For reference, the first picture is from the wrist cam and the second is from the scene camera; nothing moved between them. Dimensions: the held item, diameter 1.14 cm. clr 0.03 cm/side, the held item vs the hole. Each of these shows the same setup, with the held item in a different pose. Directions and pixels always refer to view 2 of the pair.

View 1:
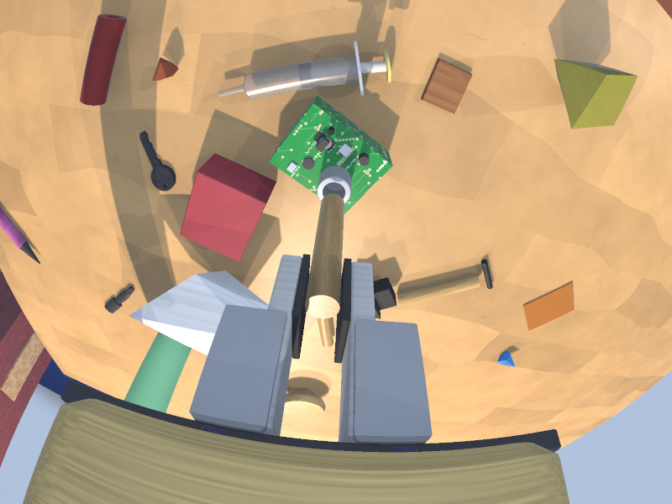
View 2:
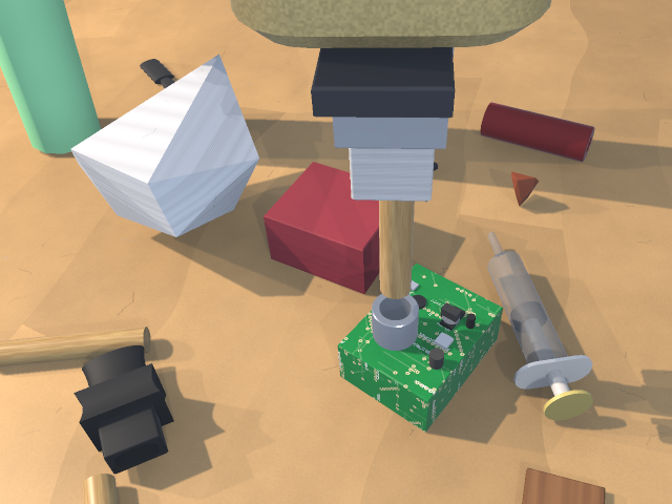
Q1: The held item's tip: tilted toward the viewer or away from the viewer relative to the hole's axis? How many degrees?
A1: 0°

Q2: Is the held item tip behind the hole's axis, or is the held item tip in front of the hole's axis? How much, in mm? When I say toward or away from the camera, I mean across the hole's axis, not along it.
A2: 0.0 mm

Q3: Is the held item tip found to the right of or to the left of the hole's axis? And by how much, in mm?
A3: 0.0 mm

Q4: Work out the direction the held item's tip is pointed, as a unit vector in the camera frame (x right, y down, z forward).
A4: [0.06, 0.70, 0.71]

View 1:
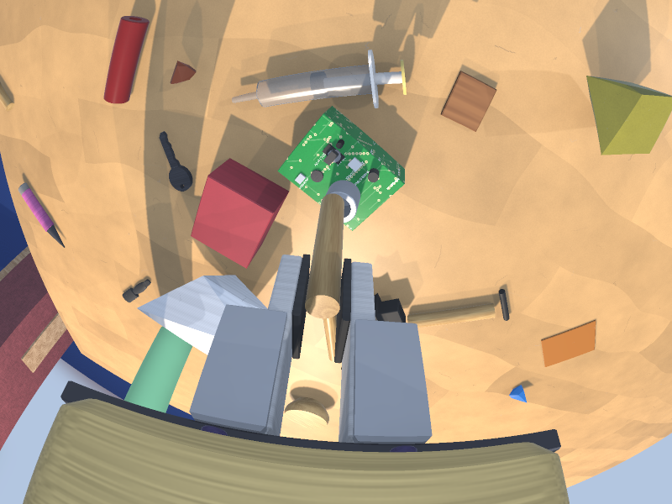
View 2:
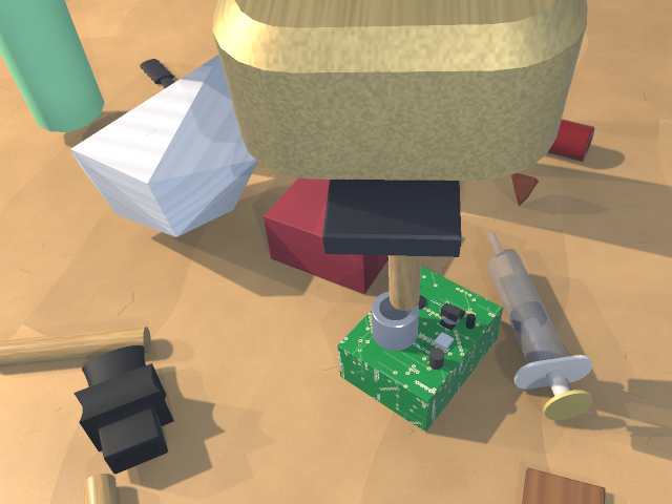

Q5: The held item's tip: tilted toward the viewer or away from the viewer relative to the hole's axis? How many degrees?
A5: Away, 9°

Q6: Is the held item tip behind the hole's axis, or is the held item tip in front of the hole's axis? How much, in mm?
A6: Behind, 3.0 mm

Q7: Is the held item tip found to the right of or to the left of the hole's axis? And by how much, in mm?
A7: Right, 3.4 mm

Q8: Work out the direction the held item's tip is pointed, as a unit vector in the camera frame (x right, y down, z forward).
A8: [0.08, 0.59, 0.81]

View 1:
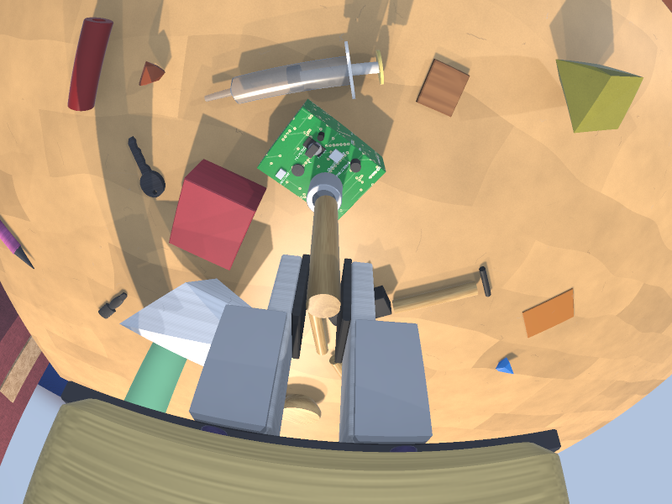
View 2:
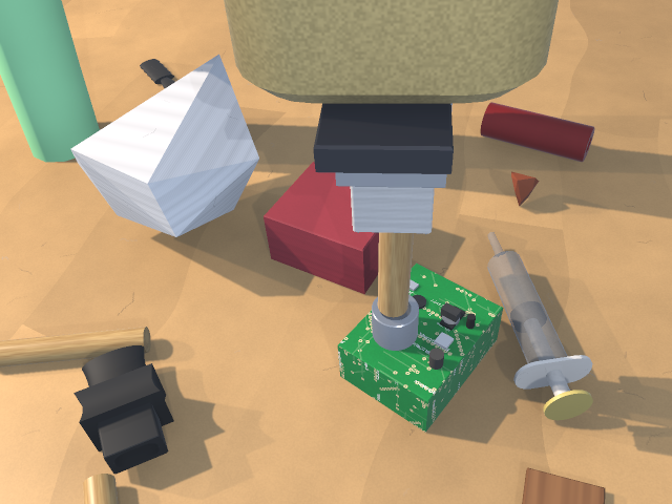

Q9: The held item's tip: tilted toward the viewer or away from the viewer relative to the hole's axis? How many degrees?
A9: Away, 3°

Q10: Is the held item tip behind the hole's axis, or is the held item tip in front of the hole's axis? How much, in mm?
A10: In front, 1.3 mm

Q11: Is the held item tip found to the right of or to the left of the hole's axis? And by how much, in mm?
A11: Left, 0.9 mm

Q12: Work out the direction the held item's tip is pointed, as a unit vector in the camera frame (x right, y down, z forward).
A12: [0.04, 0.66, 0.75]

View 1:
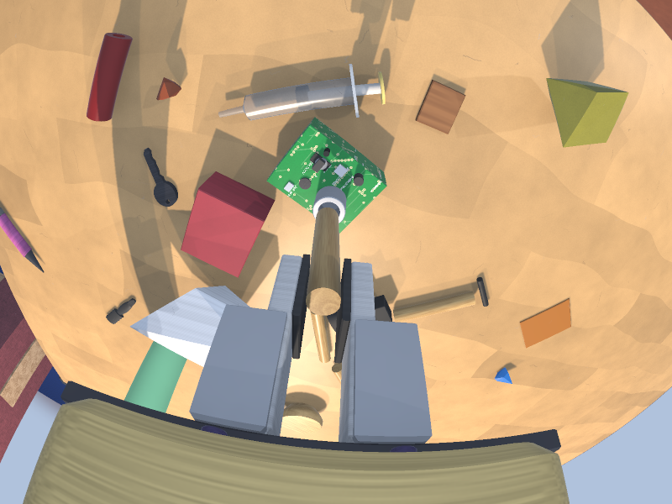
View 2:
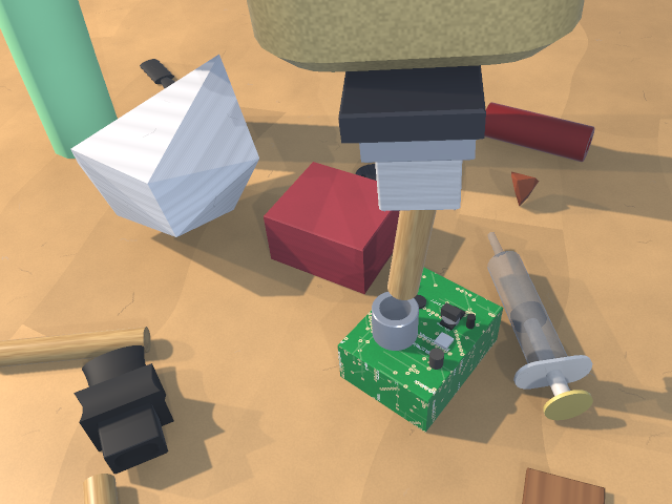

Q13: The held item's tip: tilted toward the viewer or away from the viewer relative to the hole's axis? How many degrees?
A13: Away, 3°

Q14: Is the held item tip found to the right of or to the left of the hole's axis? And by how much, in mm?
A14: Right, 2.7 mm

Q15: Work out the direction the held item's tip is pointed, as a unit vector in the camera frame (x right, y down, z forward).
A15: [-0.04, 0.65, 0.76]

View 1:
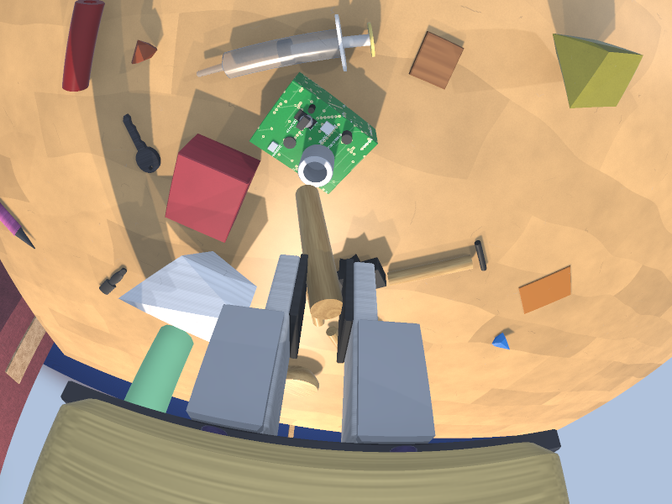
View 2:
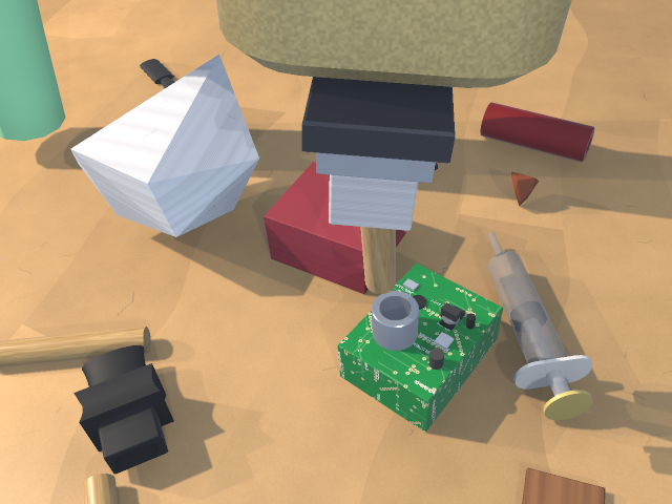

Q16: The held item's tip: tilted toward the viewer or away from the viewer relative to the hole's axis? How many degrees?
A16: Away, 12°

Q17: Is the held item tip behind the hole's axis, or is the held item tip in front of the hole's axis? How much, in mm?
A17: Behind, 2.5 mm

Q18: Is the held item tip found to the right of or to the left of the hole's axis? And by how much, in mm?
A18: Left, 5.5 mm

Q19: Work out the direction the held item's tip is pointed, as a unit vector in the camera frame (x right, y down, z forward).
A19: [0.08, 0.53, 0.84]
